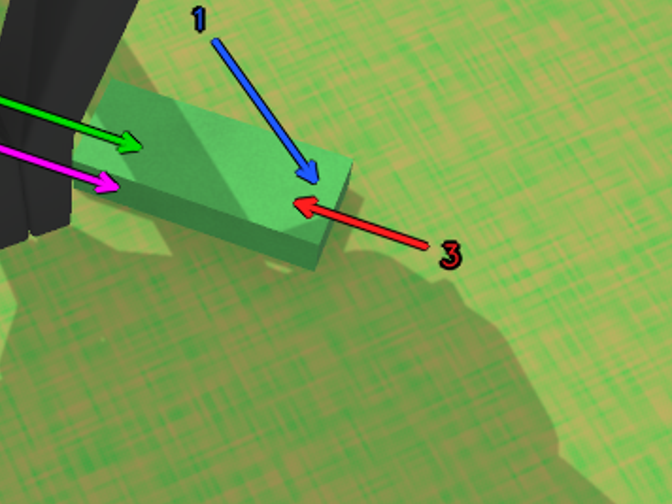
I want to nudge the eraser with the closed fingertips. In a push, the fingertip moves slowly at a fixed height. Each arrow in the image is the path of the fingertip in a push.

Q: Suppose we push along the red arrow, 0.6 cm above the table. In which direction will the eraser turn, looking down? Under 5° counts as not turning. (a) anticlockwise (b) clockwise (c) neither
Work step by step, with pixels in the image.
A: The push goes from (425, 246) to (297, 202).
In the image, it goes mostly left.
The center of mass is at (211, 173).
The push's line passes through the center of mass.
Pushing left, through the center of mass, slides it with almost no turn.
Answer: c
